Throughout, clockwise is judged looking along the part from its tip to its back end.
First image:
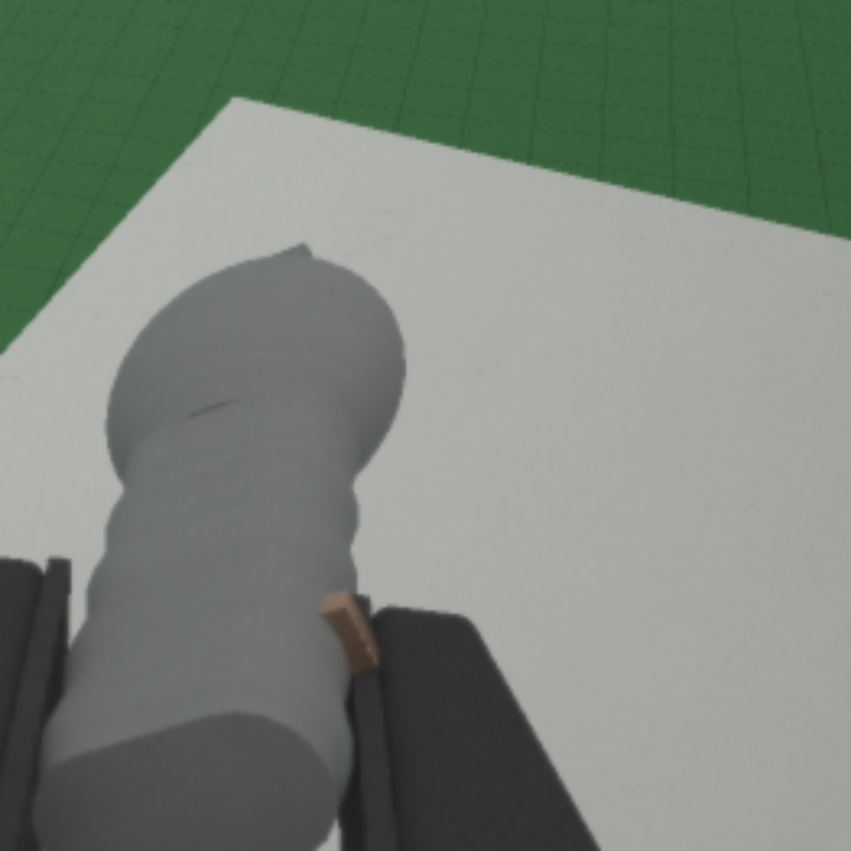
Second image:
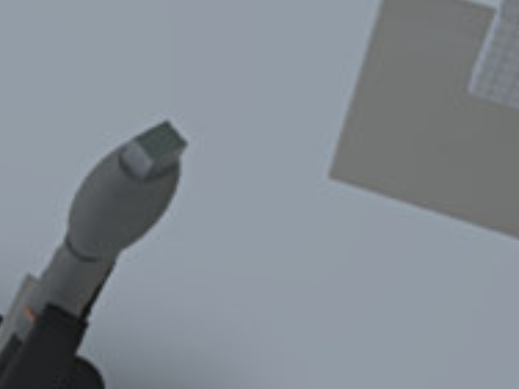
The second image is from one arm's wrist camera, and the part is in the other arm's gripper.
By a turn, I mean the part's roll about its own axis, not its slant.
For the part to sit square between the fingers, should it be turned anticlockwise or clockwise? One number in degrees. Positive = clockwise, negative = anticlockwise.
-29

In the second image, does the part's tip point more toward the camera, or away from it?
toward

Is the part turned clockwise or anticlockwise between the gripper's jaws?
clockwise
